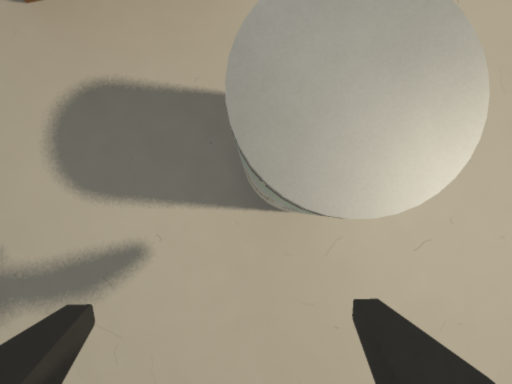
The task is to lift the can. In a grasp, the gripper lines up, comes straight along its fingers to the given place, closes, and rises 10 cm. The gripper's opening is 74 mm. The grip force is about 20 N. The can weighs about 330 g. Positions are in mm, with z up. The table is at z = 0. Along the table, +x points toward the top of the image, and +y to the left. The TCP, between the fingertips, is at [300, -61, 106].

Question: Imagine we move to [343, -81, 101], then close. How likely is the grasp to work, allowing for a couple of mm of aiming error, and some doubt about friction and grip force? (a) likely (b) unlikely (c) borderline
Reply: b

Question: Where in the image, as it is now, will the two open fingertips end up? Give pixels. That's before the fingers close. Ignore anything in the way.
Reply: [169, 165] and [411, 160]

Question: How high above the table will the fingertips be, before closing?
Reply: 101 mm
